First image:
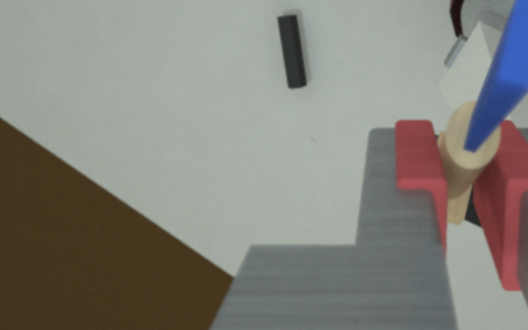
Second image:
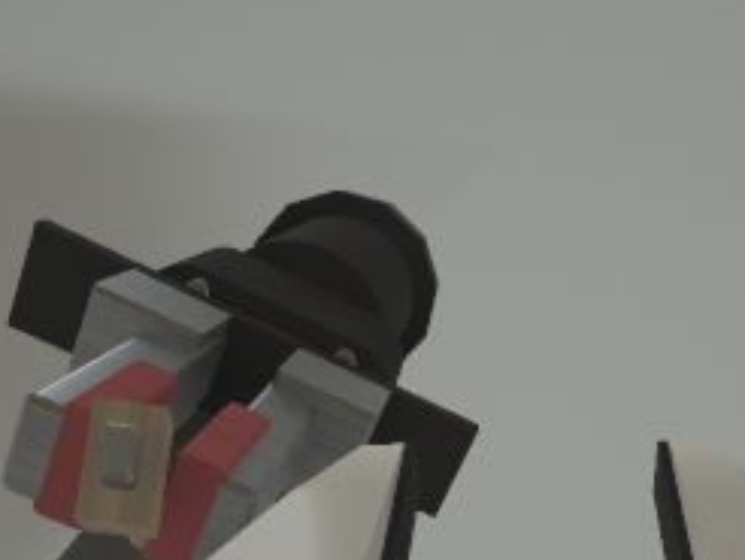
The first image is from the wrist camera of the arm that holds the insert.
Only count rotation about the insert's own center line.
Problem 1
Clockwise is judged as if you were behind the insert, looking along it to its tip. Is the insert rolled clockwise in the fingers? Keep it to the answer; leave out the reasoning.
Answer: yes
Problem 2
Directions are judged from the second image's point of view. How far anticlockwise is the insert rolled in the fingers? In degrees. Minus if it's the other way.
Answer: 18
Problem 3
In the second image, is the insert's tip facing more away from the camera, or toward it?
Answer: toward
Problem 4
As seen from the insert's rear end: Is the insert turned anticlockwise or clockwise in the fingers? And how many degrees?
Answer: clockwise, 18°
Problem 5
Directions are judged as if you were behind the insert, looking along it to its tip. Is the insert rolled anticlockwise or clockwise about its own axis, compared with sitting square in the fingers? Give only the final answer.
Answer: clockwise
